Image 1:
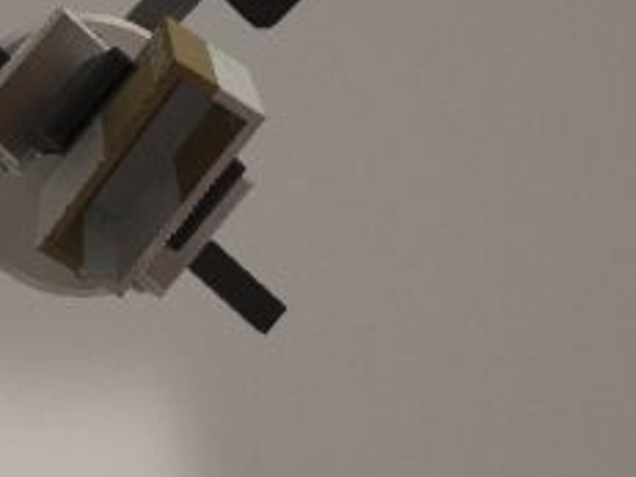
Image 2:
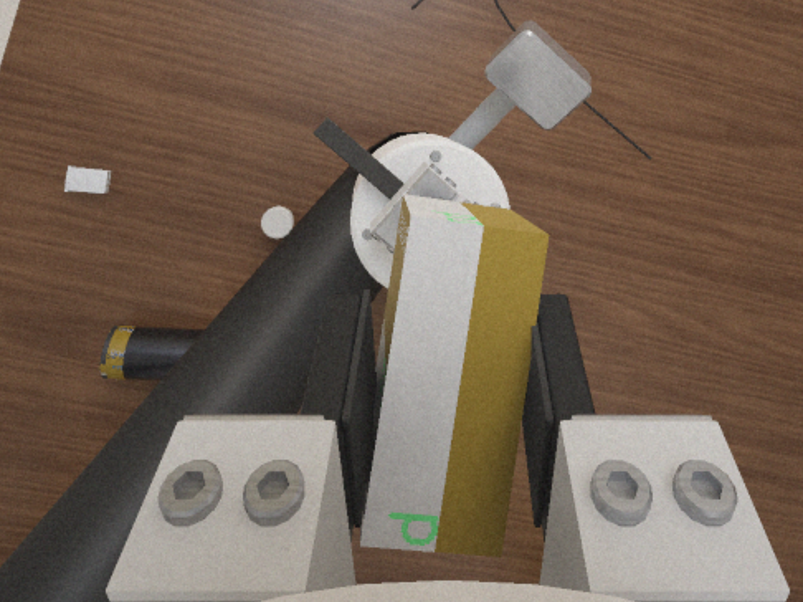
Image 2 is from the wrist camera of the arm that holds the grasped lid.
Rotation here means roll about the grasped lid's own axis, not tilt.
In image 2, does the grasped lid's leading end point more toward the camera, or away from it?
away
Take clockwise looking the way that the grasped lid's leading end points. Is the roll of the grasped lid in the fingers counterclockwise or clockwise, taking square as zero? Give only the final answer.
clockwise
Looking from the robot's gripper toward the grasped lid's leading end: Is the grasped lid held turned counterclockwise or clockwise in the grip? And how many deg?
clockwise, 9°
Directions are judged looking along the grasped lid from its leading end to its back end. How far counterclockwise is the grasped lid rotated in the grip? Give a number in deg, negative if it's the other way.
9
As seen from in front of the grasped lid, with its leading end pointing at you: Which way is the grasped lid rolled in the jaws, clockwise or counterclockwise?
counterclockwise
